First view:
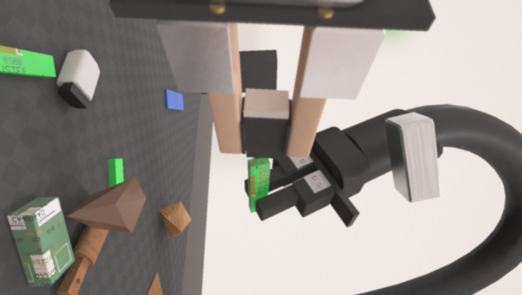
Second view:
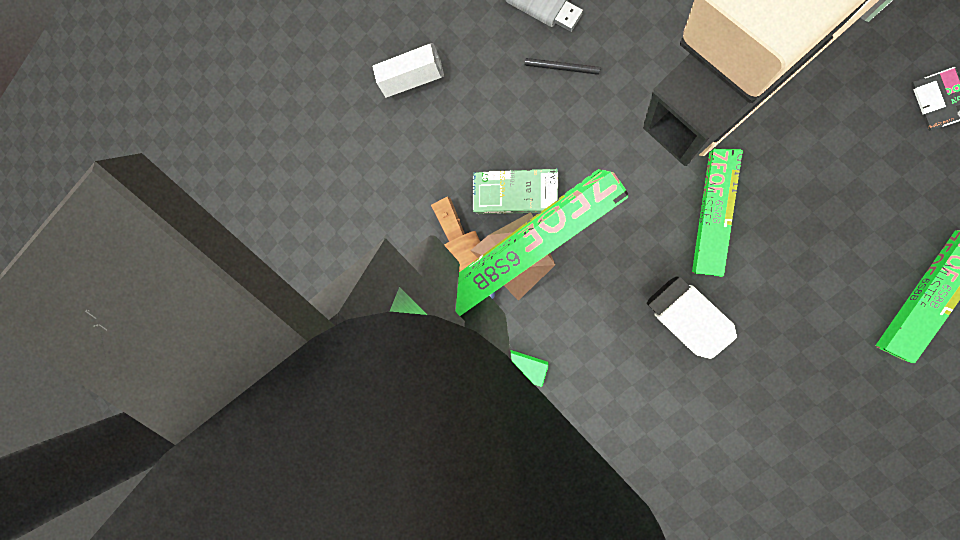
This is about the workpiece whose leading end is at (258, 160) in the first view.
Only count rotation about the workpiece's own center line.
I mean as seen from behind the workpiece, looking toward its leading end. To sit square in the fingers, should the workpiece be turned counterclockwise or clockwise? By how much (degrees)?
Clockwise, 9°
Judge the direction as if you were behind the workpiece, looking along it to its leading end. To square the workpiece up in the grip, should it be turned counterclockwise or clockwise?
Clockwise
